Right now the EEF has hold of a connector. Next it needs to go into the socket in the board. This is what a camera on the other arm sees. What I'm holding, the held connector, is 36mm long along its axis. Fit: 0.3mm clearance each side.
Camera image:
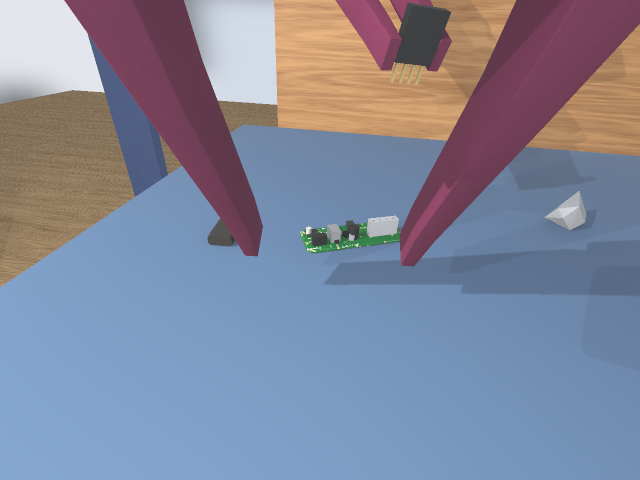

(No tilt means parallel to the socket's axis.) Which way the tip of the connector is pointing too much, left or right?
It points too much to the left.

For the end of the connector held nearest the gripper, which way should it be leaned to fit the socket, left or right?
left

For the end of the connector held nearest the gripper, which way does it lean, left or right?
right

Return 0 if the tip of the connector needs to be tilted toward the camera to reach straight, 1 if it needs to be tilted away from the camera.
0

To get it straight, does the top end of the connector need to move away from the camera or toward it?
Away

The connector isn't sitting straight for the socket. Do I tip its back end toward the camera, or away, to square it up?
Away
